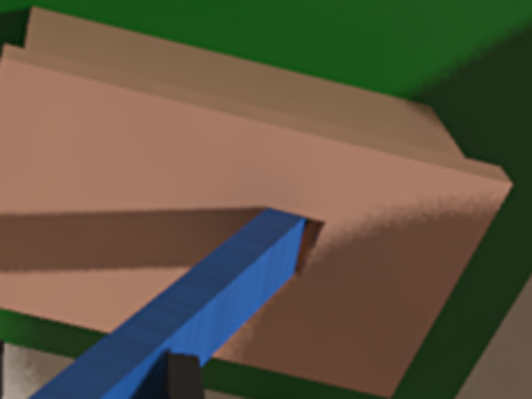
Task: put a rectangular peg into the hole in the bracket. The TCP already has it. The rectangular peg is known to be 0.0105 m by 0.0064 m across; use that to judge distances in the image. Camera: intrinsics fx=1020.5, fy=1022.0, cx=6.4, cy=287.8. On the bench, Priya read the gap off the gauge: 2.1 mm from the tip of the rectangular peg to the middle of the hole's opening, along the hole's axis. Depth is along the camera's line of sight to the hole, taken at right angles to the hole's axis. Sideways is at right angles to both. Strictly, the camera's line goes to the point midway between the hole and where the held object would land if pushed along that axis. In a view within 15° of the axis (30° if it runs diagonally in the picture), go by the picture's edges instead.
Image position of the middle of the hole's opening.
[291, 244]
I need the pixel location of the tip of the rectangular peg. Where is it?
[281, 239]
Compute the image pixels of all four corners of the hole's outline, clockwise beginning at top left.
[285, 213], [322, 222], [298, 274], [262, 266]
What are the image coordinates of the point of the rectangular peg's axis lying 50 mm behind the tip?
[156, 352]
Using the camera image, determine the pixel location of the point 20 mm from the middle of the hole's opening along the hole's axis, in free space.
[311, 310]
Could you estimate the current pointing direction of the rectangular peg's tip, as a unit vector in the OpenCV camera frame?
[0.54, -0.33, 0.78]
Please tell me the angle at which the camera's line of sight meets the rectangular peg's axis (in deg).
25°
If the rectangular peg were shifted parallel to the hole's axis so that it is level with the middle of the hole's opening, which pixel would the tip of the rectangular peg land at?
[280, 233]
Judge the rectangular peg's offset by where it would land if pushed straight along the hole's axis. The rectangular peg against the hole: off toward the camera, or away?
toward the camera
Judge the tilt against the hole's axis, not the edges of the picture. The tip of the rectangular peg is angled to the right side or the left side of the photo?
It is angled to the right side.
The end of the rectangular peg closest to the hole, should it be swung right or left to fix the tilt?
It should be swung left.
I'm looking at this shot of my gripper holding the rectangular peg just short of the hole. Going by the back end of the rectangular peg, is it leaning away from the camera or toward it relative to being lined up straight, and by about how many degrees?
Toward the camera, 20°
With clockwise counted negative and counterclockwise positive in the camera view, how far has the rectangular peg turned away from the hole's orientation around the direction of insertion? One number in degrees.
+11°
